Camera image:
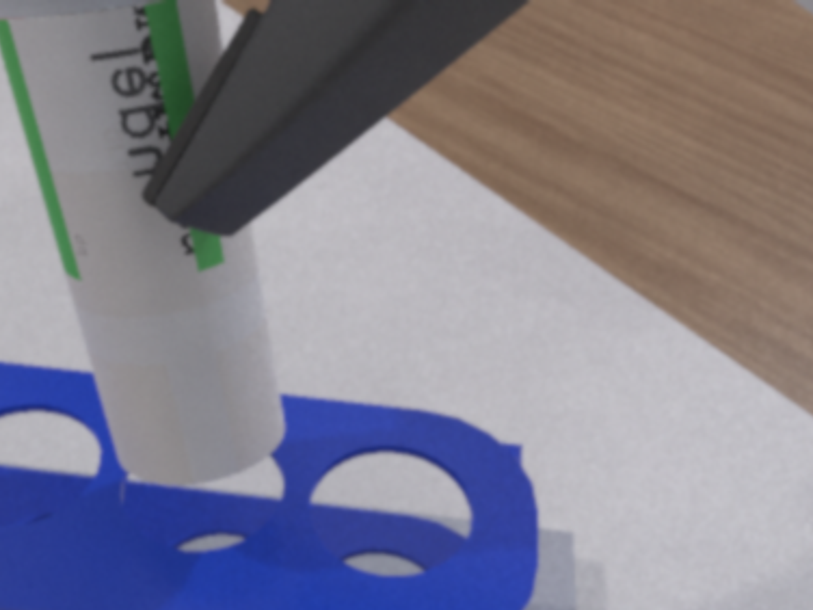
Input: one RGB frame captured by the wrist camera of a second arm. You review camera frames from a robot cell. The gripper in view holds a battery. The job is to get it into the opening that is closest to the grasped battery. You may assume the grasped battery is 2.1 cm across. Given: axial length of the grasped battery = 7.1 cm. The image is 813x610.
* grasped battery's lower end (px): x=202, y=439
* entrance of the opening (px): x=202, y=484
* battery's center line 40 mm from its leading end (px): x=125, y=98
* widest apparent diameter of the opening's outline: 163 px
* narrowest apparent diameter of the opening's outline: 124 px
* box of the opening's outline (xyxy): [121, 424, 283, 550]
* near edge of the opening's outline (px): x=211, y=549
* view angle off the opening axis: 39.3°
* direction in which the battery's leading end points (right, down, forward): [0.10, 0.81, 0.58]
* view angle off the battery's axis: 60.1°
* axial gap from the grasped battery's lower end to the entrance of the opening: 11 mm
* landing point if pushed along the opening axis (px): x=209, y=492
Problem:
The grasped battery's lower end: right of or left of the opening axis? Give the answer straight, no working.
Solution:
right
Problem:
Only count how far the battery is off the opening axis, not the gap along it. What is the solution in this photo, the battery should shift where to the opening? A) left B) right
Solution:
A
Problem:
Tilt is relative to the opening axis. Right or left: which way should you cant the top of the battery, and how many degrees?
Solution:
Right, 4.0 degrees
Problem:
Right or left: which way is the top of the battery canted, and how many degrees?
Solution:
Left, 4.0 degrees
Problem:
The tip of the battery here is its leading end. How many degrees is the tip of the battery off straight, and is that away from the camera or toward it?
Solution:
18.0°, toward the camera
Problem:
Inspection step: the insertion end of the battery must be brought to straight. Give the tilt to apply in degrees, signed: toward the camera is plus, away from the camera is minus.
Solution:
-18.0°
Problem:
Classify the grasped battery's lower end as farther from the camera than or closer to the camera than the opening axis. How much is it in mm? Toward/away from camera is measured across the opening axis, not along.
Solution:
closer, 2 mm
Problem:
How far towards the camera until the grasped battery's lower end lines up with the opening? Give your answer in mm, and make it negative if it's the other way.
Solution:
-2
